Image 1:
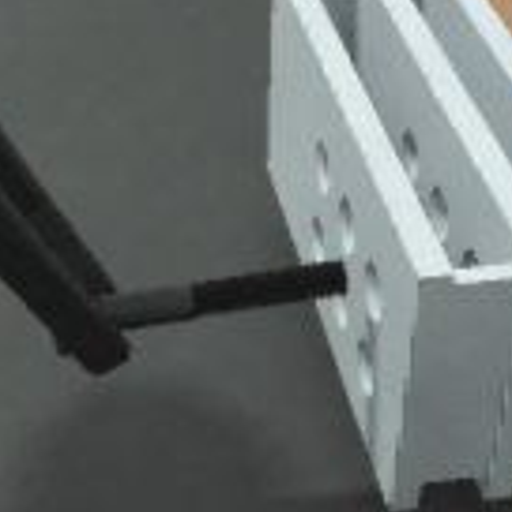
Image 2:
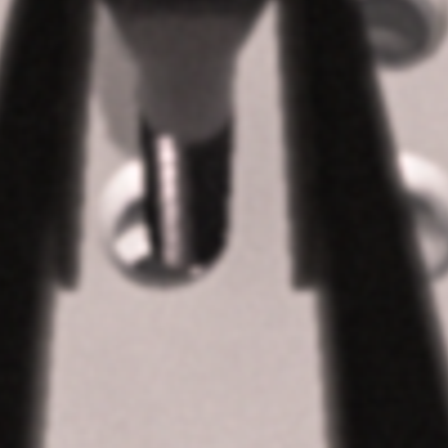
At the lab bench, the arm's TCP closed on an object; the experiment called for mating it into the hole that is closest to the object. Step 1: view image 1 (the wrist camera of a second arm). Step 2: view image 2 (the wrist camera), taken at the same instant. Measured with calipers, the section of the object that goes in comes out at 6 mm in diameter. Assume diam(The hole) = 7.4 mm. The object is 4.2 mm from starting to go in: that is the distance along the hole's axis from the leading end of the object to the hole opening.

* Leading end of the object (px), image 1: (343, 276)
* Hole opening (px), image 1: (372, 290)
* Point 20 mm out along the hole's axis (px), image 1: (242, 306)
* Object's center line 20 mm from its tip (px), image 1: (213, 297)
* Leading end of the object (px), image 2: (187, 232)
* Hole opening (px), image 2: (163, 221)
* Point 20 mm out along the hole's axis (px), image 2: (160, 124)
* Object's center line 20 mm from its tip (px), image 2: (186, 117)
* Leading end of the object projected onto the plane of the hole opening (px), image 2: (187, 250)
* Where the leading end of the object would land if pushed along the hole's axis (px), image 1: (370, 273)
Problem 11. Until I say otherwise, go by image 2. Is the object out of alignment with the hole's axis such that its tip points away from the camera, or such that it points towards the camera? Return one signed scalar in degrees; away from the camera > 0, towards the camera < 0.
-3
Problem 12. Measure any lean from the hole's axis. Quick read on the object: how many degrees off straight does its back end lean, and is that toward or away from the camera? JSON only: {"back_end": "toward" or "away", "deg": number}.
{"back_end": "away", "deg": 3}
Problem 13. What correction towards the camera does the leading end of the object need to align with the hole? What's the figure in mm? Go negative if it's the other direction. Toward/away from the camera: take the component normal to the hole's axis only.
-2.1
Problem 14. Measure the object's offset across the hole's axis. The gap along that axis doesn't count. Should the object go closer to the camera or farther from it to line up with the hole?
Farther
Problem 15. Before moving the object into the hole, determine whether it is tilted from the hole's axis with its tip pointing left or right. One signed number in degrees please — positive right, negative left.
0
